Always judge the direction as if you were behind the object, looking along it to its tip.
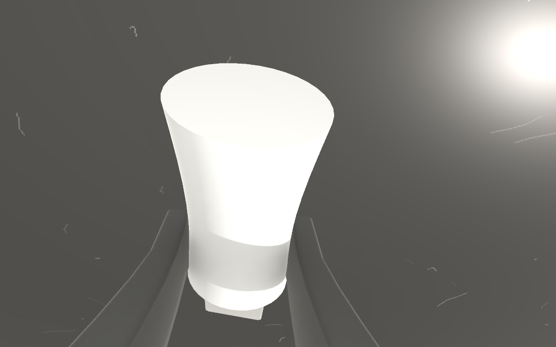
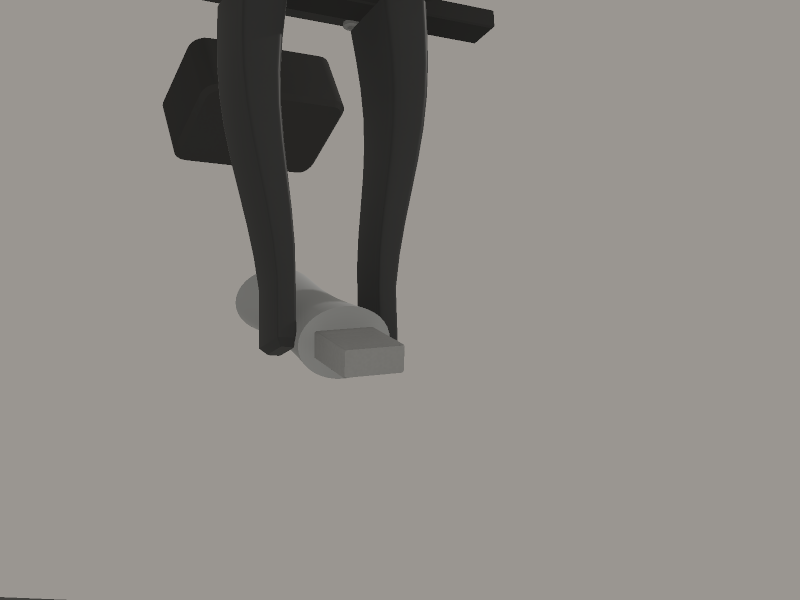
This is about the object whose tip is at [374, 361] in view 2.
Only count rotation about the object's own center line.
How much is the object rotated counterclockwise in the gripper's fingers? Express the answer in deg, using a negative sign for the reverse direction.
-8
